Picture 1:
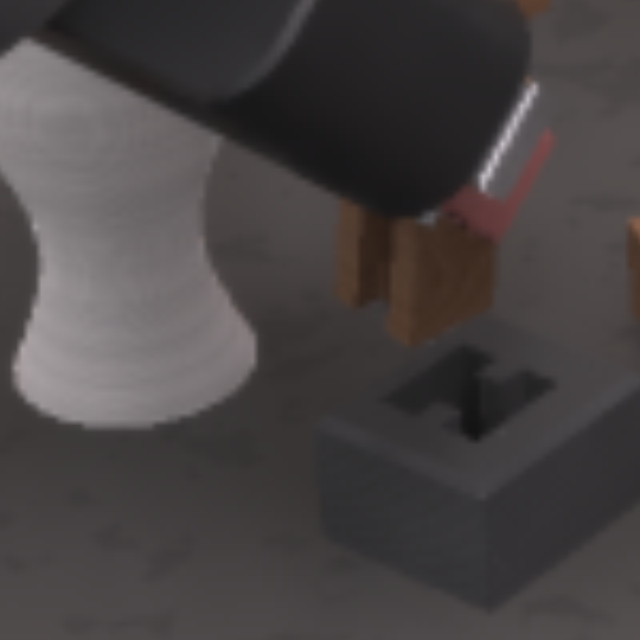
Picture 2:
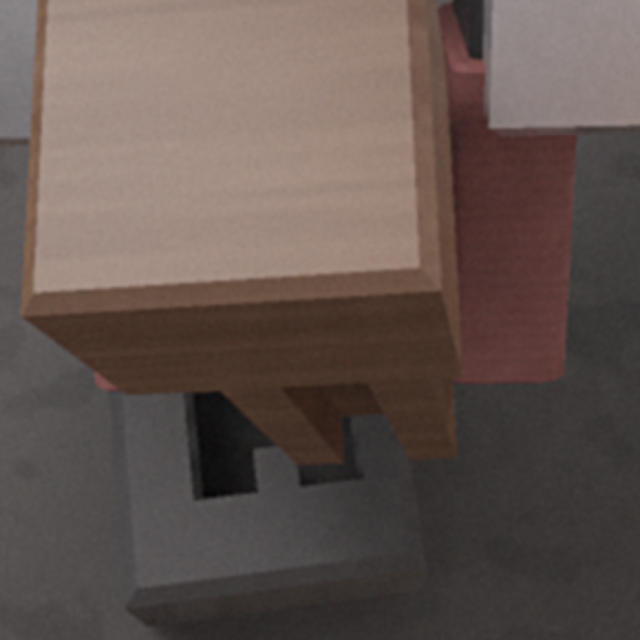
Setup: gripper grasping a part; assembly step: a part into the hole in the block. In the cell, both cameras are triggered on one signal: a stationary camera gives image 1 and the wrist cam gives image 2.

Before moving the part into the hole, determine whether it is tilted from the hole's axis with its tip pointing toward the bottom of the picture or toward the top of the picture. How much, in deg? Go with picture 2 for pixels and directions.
up, 2 degrees

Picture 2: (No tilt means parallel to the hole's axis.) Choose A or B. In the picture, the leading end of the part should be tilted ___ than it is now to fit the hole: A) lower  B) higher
A

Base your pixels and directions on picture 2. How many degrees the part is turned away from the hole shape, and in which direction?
6° clockwise

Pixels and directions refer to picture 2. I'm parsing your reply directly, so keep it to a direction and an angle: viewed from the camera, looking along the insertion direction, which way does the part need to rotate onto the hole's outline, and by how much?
counterclockwise 6°
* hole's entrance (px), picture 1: [469, 391]
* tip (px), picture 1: [413, 306]
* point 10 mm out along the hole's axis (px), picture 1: [465, 332]
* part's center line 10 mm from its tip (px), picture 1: [416, 249]
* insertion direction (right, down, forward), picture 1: [0.07, 0.81, 0.58]
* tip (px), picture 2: [375, 384]
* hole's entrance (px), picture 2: [269, 406]
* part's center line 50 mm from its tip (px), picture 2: [293, 230]
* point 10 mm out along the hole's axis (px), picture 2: [264, 382]
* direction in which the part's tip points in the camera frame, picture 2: [0.14, 0.33, 0.93]
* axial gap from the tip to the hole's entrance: 9.4 mm
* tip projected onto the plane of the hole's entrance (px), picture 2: [373, 406]
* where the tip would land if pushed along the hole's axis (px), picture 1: [417, 362]

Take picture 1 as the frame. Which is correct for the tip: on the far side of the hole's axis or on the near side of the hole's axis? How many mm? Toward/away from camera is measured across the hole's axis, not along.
far side, 8.7 mm
